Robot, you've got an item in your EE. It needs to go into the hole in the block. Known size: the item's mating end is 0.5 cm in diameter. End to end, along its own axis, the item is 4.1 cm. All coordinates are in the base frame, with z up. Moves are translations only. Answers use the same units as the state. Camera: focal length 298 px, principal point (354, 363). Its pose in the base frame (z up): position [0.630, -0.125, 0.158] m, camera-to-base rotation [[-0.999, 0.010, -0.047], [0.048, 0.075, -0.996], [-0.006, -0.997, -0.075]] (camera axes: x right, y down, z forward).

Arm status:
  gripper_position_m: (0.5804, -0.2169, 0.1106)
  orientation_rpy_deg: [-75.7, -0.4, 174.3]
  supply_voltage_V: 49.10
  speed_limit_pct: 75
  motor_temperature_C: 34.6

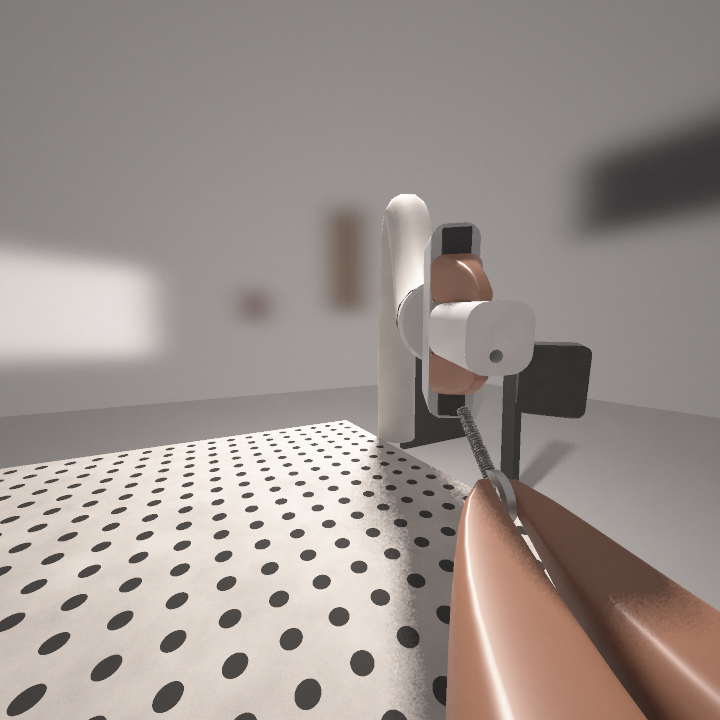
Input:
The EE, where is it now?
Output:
(0.5804, -0.2169, 0.1106)

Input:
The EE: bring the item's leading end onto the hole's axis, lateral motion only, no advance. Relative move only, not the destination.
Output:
(-0.0124, 0.0023, 0.0207)

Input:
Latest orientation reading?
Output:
[-75.7, -0.4, 174.3]
